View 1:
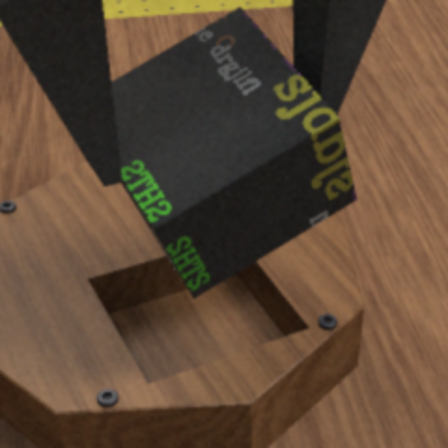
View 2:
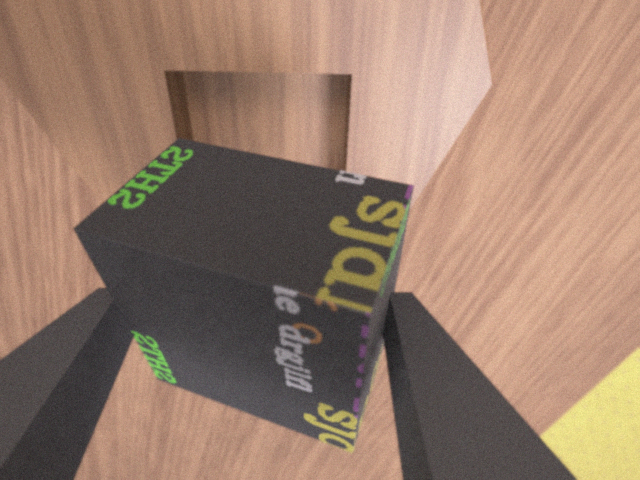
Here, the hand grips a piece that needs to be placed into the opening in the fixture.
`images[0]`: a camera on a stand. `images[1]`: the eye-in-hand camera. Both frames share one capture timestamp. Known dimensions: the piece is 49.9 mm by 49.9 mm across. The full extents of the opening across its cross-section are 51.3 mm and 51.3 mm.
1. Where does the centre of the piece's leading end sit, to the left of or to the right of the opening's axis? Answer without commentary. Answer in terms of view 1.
Right

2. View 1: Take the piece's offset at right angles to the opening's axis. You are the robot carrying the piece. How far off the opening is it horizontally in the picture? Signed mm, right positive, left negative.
+12.3 mm

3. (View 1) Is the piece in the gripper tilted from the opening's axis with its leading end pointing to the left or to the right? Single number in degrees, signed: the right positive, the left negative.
14.8

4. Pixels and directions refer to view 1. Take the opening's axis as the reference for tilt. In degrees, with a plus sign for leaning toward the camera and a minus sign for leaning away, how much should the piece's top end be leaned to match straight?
-16.3°

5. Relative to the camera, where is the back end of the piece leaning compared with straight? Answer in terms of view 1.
Toward the camera
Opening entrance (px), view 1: (195, 302)
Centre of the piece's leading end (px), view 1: (232, 190)
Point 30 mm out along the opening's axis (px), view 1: (189, 221)
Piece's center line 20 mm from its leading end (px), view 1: (211, 140)
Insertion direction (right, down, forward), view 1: [-0.02, 0.70, 0.72]
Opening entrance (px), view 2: (263, 159)
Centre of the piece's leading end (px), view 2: (294, 248)
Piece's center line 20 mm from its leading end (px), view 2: (256, 313)
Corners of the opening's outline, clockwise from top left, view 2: (163, 70), (352, 74), (342, 230), (193, 227)
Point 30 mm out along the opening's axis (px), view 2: (250, 209)
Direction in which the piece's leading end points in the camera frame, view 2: [0.34, -0.65, 0.68]
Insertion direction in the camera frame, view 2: [0.00, -0.58, 0.82]
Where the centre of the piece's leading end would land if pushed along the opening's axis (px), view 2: (300, 174)
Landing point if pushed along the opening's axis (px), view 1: (236, 301)
